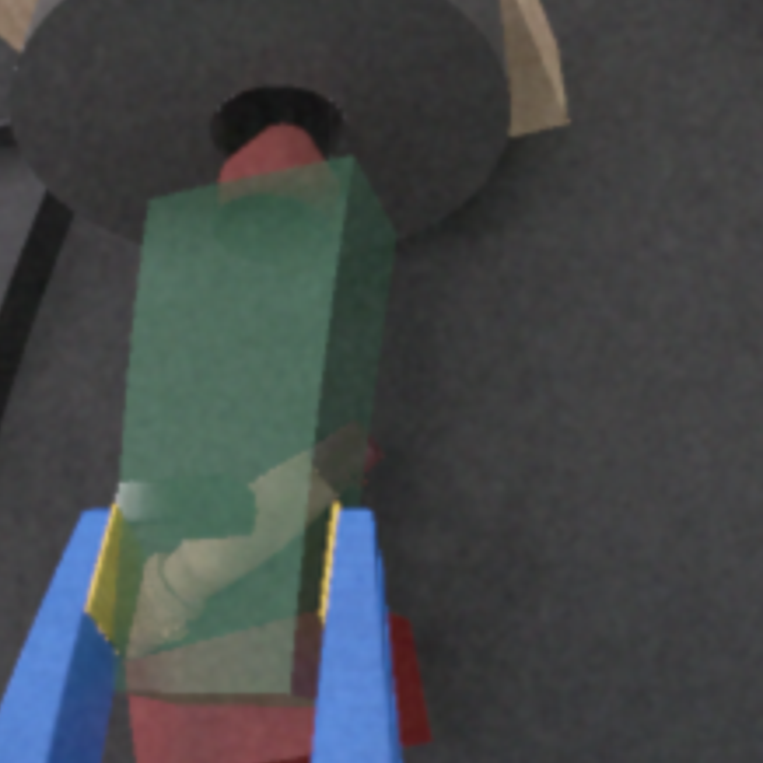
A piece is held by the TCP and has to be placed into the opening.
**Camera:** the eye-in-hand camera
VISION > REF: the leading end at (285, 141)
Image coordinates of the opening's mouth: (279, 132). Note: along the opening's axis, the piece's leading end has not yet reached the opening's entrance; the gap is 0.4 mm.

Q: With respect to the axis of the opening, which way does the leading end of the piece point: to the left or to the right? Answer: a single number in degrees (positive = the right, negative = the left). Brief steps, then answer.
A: Leading end at (285, 141)
50 mm back along its center line: (245, 437)
If it were straight, that would be at (271, 440)
The difference has a component of 25.9 px to the left
At about 7.59 px/mm, that's 25.9 / 7.59 = 3.4 mm
Its back end leans asin(3.4 / 50) = 4° that way, so its leading end points to the right
Answer: 4

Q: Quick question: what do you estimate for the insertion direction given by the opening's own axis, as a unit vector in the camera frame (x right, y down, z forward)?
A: [-0.06, -0.96, 0.26]

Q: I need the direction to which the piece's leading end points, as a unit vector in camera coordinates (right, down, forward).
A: [0.00, -0.96, 0.29]

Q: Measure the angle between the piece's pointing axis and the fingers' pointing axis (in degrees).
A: 18°

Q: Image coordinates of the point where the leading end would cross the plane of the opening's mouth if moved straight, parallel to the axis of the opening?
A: (285, 139)
